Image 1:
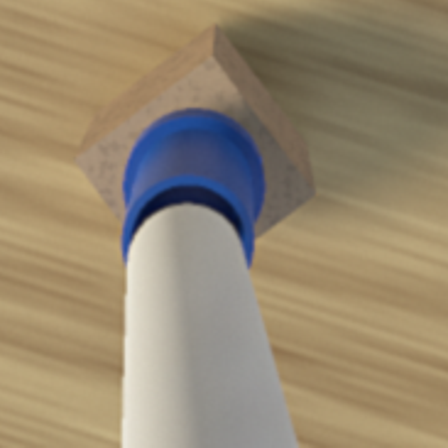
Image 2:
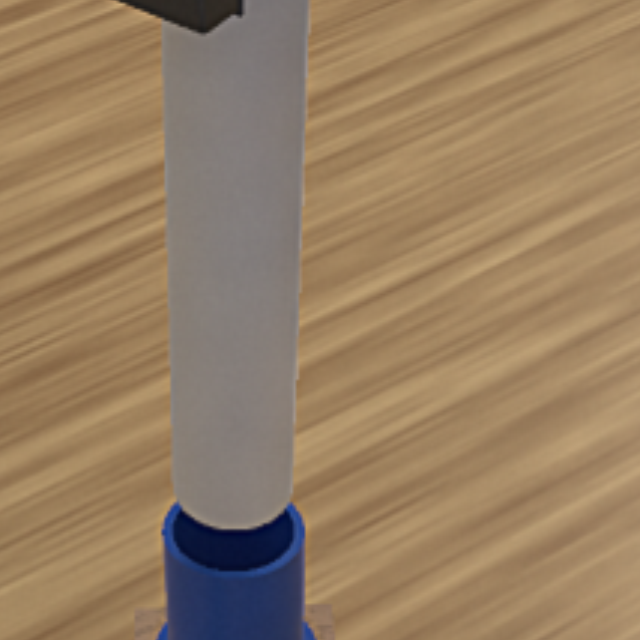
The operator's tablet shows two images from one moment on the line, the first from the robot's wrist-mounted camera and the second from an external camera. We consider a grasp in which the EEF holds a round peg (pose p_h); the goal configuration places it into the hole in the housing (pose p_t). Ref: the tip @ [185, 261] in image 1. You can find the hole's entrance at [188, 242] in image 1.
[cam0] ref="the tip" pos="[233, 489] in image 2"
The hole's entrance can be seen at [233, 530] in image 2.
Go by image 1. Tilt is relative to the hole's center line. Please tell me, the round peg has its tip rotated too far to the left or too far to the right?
Too far to the left.

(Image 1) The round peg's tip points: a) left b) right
a

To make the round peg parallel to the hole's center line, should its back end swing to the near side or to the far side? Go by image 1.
Far side

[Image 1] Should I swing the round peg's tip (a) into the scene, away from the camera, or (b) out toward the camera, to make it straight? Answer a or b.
b

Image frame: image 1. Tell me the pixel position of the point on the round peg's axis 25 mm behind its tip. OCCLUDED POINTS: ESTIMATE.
[194, 334]

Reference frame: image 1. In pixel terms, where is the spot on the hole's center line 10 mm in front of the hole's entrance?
[184, 272]

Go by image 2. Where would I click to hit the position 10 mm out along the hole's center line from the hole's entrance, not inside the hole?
[232, 470]

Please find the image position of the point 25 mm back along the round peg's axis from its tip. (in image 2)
[233, 346]

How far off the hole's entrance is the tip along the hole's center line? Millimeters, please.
6.8 mm

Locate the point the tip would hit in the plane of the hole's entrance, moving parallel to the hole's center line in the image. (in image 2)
[233, 530]

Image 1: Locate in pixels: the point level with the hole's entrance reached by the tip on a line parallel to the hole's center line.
[187, 241]

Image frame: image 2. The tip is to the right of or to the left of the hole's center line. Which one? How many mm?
0.0 mm
